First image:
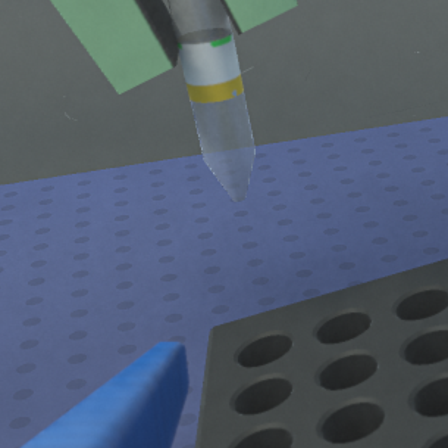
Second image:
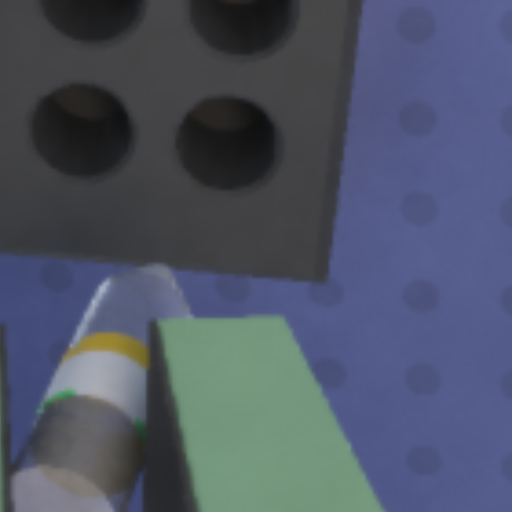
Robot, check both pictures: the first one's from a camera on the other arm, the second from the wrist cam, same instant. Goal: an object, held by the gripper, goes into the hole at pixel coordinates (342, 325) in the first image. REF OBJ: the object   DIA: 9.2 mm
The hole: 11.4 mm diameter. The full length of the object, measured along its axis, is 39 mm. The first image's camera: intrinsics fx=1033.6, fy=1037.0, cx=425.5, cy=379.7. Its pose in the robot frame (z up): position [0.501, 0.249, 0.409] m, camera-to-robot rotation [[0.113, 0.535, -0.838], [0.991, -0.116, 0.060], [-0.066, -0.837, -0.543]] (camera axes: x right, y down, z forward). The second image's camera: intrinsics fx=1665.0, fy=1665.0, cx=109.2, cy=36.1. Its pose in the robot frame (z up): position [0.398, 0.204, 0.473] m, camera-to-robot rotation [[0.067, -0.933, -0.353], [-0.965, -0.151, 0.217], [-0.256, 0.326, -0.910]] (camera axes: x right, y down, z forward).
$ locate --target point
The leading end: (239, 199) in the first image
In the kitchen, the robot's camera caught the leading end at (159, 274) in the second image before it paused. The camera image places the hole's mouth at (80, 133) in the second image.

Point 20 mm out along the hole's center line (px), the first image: (310, 236)
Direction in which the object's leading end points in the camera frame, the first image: [0.10, 0.83, 0.54]
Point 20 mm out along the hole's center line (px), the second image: (63, 214)
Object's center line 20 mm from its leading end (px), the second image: (112, 386)
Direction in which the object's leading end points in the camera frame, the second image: [0.22, -0.33, 0.92]
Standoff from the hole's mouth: 31 mm
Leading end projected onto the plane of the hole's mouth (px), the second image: (169, 140)
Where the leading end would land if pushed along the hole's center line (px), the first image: (294, 339)
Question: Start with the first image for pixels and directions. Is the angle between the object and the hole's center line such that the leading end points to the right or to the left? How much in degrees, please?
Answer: 9° left
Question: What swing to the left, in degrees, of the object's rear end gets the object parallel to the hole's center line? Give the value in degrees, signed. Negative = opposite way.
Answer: 9
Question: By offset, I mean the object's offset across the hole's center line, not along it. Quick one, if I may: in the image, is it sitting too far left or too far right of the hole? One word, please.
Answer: left
